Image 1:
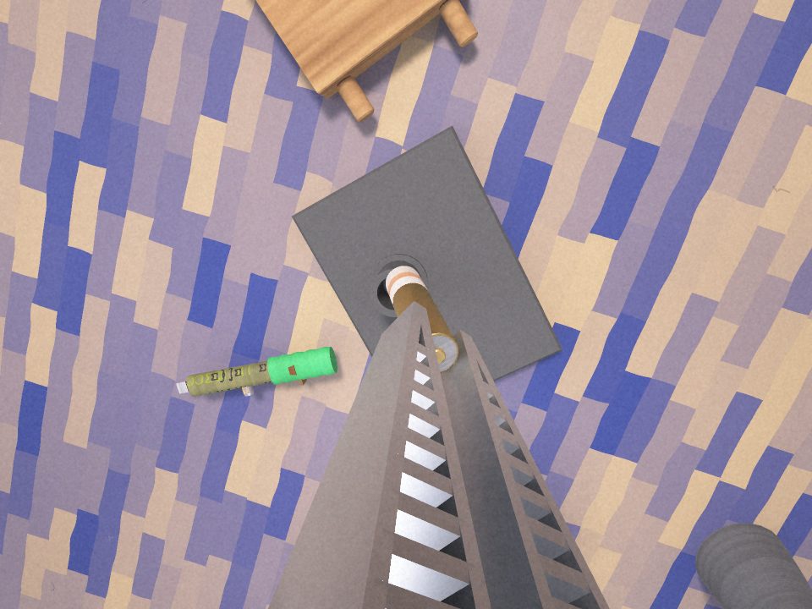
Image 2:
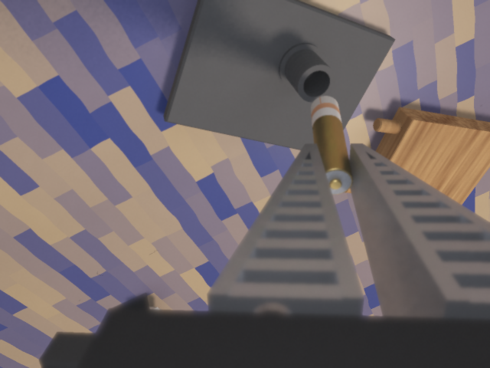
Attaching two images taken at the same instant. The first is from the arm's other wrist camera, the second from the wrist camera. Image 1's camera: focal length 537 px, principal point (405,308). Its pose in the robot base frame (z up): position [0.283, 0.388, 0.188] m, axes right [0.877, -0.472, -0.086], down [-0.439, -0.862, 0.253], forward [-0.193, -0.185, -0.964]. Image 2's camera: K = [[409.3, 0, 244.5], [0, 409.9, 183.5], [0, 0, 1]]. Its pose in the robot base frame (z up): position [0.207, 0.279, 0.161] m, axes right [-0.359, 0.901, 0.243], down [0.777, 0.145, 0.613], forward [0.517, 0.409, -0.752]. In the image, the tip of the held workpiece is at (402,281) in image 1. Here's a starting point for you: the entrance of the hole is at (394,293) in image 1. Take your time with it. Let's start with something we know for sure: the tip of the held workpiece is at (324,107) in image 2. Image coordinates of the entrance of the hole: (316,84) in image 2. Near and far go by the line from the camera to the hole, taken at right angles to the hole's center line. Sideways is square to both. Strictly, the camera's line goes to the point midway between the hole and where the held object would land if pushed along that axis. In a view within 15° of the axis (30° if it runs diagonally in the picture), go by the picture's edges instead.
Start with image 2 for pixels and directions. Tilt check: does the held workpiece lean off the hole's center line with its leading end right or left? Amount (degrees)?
15 degrees right

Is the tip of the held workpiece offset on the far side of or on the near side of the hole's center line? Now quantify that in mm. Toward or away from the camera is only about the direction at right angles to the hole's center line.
5.3 mm to the far side

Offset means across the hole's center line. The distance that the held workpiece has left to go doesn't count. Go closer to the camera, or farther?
Closer.

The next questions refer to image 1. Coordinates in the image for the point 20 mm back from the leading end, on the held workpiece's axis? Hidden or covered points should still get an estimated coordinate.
(415,310)

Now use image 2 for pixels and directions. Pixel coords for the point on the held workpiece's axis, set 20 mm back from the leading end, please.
(328,137)

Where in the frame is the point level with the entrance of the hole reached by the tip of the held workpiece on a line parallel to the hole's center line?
(316,98)

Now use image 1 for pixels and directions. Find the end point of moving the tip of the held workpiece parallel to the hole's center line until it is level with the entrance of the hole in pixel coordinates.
(405,276)
